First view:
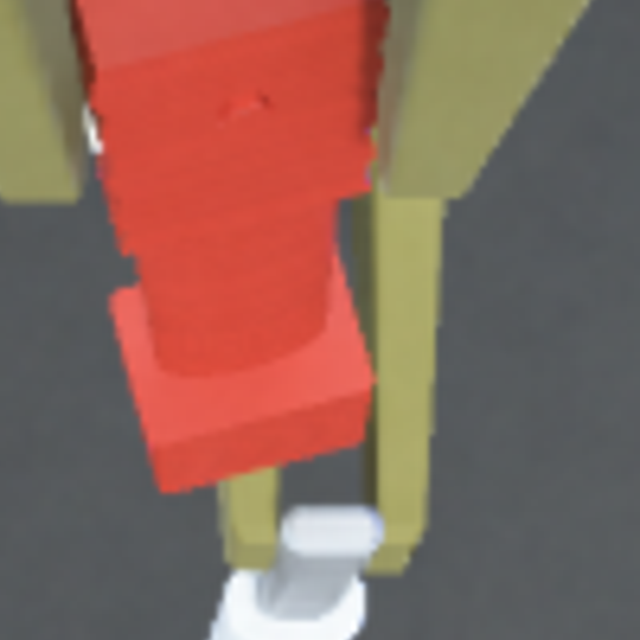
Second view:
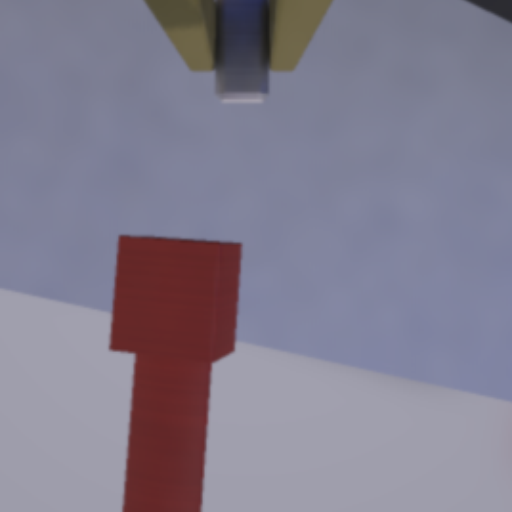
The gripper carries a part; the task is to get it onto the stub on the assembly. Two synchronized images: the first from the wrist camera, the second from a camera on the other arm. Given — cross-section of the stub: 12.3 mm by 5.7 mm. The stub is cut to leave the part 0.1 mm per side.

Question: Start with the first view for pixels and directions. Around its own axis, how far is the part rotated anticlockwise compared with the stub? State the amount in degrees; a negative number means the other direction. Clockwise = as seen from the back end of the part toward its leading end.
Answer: 15
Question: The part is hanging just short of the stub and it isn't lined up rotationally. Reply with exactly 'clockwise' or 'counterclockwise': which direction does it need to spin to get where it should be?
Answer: clockwise
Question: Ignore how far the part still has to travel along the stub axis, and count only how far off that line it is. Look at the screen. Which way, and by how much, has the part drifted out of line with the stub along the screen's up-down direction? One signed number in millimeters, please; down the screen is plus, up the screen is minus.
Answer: -8 mm
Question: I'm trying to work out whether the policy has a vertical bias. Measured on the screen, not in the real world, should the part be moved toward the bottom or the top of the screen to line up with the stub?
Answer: Bottom
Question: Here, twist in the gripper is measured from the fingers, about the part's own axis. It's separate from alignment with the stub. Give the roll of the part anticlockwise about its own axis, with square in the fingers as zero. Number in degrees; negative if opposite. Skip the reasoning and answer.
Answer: 15
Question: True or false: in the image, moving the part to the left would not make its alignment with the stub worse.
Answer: False
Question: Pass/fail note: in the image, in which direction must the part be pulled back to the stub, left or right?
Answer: Right
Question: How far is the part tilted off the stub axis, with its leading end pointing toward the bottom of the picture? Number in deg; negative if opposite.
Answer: 0
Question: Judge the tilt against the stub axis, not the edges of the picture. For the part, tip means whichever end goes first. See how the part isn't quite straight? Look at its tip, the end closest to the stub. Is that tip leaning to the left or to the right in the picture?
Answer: Right
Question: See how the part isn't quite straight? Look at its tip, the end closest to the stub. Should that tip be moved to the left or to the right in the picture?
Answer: Left
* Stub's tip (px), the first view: x=334, y=528
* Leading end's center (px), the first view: x=244, y=398
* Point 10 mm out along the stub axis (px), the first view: x=342, y=512
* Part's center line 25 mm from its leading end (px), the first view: x=241, y=334
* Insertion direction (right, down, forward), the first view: [-0.06, 0.20, 0.98]
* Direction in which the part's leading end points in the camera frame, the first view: [0.01, 0.21, 0.98]
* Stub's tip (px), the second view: x=242, y=100
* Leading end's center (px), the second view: x=182, y=239
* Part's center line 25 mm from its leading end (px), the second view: x=172, y=360
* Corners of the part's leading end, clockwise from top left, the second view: x=116, y=235, x=148, y=235, x=243, y=242, x=221, y=242
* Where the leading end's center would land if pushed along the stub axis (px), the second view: x=183, y=93
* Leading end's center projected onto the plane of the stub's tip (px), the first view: x=229, y=460
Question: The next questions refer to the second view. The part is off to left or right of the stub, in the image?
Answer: Left
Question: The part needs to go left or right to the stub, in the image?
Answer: Right
